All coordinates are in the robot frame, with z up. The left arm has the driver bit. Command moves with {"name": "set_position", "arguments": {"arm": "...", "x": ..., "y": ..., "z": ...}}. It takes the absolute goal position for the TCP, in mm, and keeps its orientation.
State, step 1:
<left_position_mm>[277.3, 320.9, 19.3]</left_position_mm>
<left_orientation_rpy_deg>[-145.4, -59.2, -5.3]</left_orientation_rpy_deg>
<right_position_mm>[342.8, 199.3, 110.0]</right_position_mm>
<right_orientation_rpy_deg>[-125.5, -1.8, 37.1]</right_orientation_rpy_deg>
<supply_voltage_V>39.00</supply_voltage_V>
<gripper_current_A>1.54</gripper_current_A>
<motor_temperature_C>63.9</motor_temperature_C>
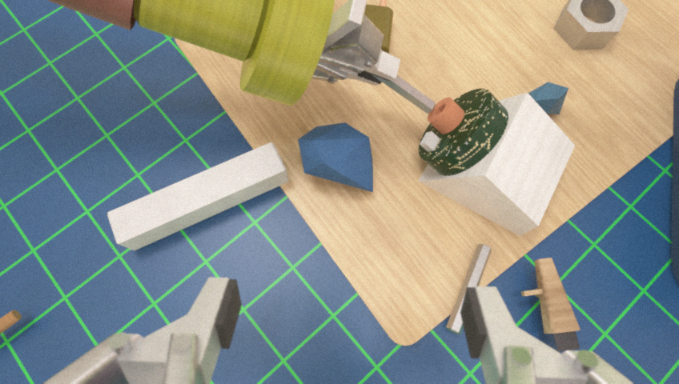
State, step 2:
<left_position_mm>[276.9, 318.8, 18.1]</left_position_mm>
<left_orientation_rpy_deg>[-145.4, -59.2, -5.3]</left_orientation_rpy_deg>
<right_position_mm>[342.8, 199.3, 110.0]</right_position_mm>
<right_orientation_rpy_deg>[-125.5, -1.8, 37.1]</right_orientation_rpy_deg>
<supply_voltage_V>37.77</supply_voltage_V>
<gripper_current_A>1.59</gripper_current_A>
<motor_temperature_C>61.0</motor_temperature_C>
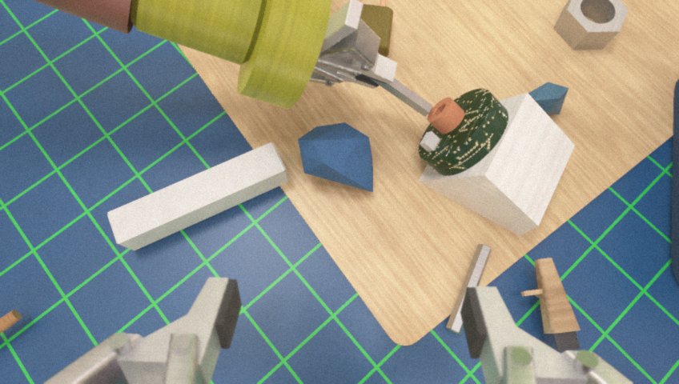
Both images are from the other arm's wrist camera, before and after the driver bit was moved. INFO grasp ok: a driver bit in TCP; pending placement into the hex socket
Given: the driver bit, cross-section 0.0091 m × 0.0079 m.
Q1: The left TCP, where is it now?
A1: [276.9, 318.8, 18.1]
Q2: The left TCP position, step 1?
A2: [277.3, 320.9, 19.3]
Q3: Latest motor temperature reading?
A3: 61.0 C
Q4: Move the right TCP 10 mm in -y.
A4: {"name": "set_position", "arguments": {"arm": "right", "x": 342.8, "y": 189.3, "z": 110.0}}
